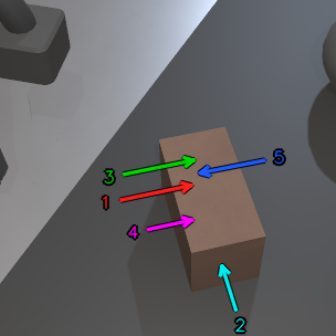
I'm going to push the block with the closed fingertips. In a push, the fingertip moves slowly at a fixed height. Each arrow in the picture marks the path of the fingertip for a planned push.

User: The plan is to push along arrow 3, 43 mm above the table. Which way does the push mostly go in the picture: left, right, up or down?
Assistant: right

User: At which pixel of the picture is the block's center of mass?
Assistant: [208, 207]

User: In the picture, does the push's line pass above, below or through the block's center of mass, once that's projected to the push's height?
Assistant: Above it

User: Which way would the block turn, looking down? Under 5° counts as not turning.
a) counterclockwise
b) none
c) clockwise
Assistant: c
